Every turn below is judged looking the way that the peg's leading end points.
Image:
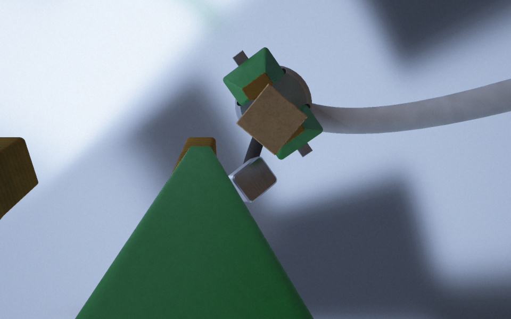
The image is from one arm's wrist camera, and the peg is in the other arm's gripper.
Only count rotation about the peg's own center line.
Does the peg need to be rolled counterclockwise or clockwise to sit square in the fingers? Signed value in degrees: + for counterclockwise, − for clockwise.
15
